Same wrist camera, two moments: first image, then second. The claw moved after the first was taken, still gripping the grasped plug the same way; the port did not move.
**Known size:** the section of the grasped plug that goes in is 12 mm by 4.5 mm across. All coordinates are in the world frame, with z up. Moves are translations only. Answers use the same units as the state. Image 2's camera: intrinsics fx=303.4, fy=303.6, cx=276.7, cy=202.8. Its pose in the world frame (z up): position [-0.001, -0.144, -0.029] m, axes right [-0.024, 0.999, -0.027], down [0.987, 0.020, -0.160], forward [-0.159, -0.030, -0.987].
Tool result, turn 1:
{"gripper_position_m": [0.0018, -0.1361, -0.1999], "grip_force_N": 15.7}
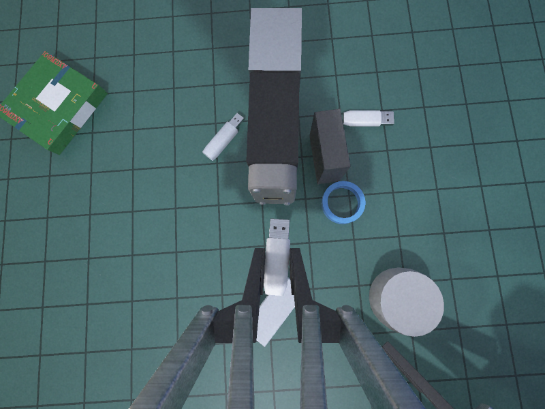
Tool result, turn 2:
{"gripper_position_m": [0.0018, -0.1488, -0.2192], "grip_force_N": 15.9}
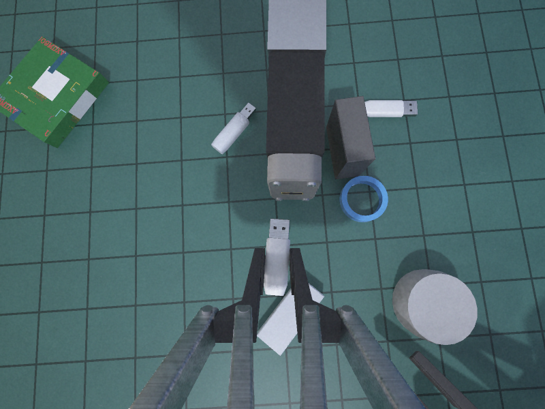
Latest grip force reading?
15.9 N

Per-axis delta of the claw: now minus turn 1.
[0.0000, -0.0127, -0.0193]
